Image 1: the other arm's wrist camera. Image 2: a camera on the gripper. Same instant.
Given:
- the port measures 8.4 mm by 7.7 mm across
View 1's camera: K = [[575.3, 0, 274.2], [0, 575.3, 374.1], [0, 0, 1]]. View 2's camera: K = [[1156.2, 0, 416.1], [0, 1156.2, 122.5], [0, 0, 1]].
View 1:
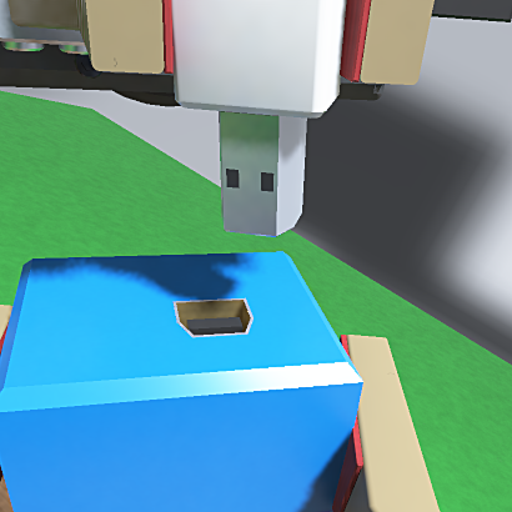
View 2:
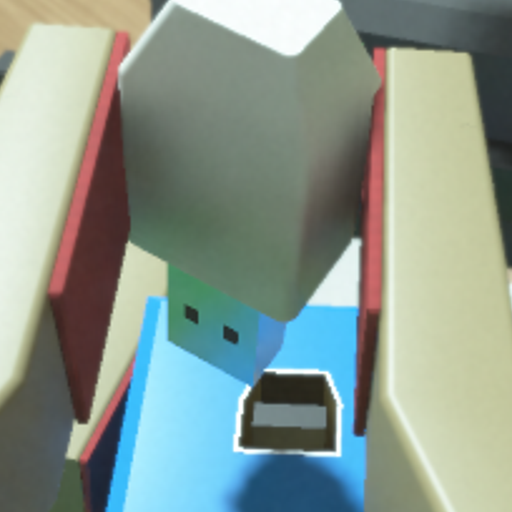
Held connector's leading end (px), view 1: (259, 222)
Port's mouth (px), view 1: (214, 317)
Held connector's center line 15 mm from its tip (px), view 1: (260, 68)
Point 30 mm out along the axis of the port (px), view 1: (220, 23)
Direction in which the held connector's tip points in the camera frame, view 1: [-0.02, 0.80, 0.59]
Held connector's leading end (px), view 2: (234, 332)
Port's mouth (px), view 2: (290, 410)
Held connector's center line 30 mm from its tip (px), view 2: (253, 61)
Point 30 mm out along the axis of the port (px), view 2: (298, 186)
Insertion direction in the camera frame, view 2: [-0.10, 0.70, 0.71]
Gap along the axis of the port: 11.6 mm
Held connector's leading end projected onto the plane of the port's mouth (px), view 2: (236, 408)
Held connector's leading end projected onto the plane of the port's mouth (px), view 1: (253, 315)

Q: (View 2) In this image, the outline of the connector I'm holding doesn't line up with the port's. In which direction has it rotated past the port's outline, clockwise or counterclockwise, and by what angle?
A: Clockwise, 27°.

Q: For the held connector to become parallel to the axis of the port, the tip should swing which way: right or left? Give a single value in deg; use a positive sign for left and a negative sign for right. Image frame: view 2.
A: -3

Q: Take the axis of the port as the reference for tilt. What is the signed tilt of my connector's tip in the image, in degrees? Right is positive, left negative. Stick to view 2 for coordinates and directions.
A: -3°

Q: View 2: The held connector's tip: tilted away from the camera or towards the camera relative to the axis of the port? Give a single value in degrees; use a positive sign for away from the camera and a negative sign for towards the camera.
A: 1

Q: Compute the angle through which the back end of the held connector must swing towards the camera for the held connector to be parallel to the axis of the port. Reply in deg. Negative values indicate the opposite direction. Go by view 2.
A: -1

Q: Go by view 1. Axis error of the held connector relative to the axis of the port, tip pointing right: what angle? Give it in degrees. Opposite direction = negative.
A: 3
